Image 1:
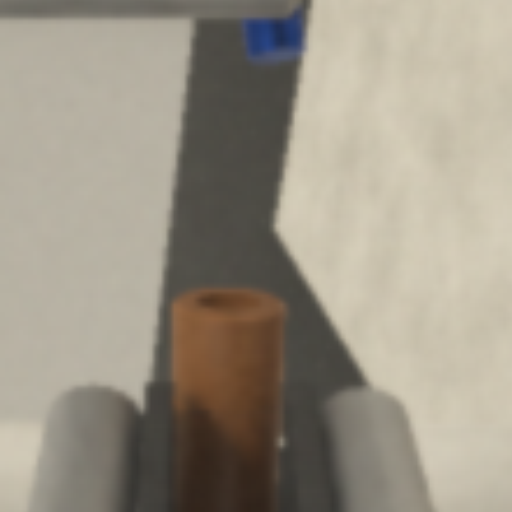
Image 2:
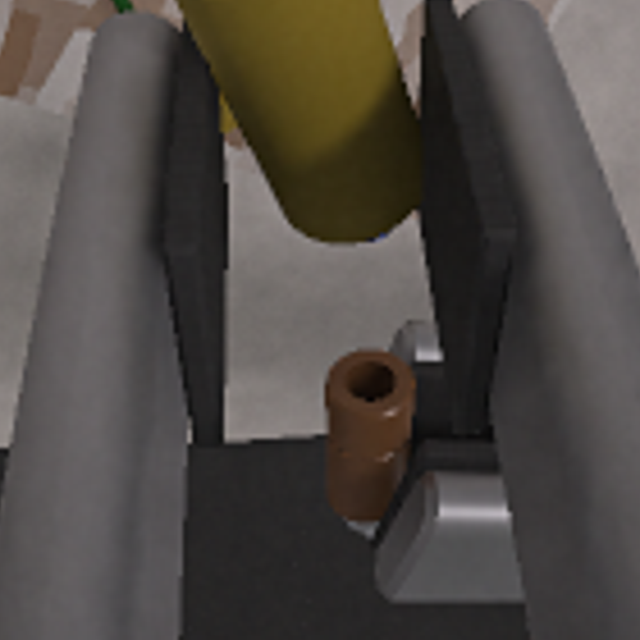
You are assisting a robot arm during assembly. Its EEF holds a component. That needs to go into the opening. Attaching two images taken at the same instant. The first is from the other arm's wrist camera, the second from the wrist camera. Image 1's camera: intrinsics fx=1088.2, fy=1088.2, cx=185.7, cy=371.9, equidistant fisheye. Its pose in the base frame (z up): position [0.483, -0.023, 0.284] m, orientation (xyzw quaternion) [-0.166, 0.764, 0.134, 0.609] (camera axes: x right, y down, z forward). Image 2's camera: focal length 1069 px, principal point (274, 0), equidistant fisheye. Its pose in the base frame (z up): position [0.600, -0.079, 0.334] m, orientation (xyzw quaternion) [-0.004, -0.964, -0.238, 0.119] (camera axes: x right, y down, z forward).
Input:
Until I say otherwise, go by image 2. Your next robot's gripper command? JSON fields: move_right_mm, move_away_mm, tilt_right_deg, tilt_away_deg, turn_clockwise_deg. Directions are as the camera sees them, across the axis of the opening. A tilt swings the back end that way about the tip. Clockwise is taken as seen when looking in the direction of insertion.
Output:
{"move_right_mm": 0.4, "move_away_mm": -3.7, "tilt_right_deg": 14, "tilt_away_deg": 11, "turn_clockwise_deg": 0}
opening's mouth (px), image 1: (228, 301)
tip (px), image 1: (277, 56)
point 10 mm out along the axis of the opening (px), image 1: (230, 186)
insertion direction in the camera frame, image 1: [-0.01, 0.95, 0.33]
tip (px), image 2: (371, 222)
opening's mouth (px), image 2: (370, 381)
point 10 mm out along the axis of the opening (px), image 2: (372, 323)
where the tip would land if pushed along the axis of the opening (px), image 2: (367, 355)
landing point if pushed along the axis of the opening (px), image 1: (271, 301)

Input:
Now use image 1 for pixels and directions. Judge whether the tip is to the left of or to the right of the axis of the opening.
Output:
right
